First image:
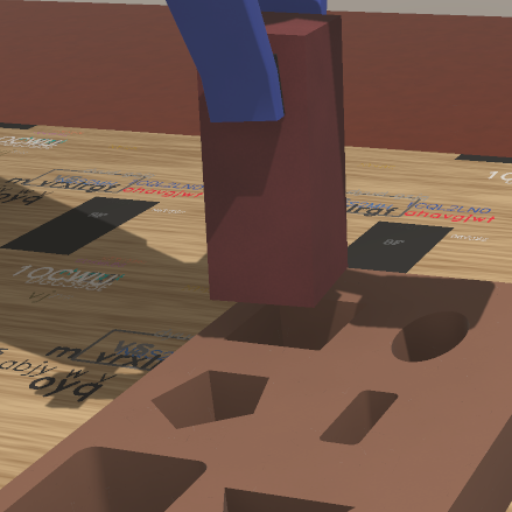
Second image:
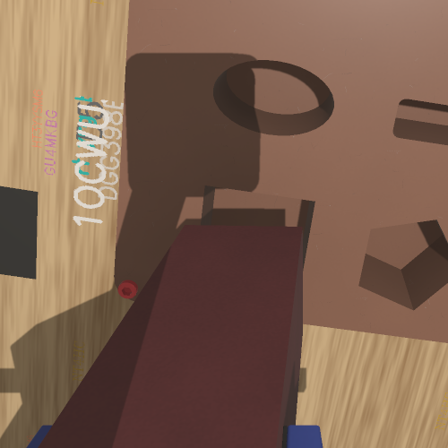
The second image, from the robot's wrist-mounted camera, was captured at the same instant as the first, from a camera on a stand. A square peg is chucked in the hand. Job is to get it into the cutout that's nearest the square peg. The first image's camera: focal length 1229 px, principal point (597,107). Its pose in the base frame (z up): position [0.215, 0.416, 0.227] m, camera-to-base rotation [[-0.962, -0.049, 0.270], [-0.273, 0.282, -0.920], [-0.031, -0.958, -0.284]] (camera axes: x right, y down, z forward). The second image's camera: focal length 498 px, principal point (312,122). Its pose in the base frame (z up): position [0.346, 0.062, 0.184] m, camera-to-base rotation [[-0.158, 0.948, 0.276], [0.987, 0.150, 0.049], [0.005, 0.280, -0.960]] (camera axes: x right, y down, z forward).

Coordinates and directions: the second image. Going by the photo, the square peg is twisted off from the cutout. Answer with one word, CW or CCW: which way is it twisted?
CCW
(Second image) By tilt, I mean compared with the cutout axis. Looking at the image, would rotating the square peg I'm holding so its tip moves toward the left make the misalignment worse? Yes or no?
No
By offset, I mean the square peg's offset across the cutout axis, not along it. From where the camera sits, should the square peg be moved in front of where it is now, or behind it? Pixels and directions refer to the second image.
in front
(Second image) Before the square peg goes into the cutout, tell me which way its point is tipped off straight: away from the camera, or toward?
Away
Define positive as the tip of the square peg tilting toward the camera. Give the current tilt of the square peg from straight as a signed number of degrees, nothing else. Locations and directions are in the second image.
-3
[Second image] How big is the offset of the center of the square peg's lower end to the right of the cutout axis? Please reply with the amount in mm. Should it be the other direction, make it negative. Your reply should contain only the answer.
-0.1
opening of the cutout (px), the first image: (297,321)
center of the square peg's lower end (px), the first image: (281,282)
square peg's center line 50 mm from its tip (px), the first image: (276,150)
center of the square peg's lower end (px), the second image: (245,279)
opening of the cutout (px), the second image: (253,242)
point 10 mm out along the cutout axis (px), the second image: (250,257)
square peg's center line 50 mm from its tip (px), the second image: (209,396)
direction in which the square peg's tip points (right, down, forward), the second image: [0.03, -0.23, 0.97]
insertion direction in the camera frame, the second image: [-0.01, -0.28, 0.96]
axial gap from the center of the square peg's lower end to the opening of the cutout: 14.5 mm
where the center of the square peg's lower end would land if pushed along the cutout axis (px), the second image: (250,255)
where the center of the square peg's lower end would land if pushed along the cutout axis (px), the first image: (285,319)
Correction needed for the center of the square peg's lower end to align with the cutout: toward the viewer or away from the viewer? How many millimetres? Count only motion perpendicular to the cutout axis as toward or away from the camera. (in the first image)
toward, 3.1 mm
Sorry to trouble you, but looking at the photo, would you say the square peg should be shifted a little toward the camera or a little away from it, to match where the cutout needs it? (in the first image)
toward
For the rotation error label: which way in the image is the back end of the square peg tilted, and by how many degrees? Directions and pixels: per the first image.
Right, 4°
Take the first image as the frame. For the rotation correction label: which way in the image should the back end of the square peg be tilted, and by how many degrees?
Left, 4°
